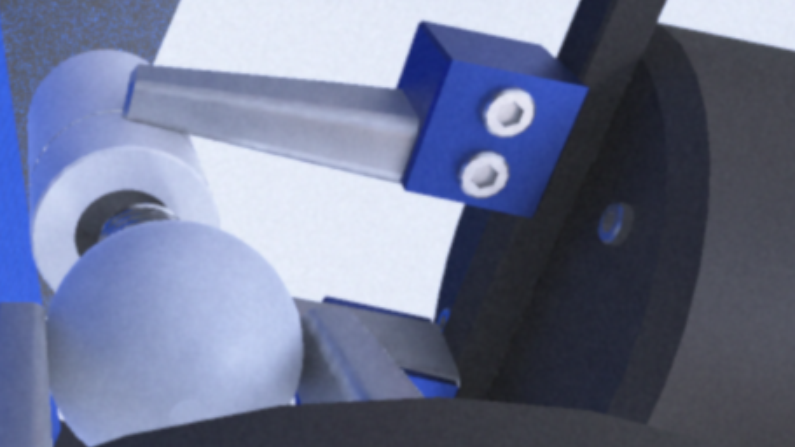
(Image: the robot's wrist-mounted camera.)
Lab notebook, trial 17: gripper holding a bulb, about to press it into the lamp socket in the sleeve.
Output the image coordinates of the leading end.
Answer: [142, 244]
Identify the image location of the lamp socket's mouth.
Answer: [125, 236]
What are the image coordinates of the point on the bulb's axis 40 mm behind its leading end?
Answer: [187, 410]
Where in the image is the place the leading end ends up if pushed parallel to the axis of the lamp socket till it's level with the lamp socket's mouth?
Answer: [141, 238]
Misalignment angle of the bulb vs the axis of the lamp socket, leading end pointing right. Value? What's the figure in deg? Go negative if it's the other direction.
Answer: -1
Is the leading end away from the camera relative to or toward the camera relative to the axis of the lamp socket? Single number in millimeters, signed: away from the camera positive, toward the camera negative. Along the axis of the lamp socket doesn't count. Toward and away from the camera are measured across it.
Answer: 0.8
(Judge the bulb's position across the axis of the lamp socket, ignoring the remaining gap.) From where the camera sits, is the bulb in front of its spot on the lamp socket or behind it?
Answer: behind
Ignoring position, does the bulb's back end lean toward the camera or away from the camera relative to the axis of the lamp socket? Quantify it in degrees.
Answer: toward, 3°
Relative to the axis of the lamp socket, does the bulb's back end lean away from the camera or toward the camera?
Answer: toward
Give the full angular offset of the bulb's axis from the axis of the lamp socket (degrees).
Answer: 3°
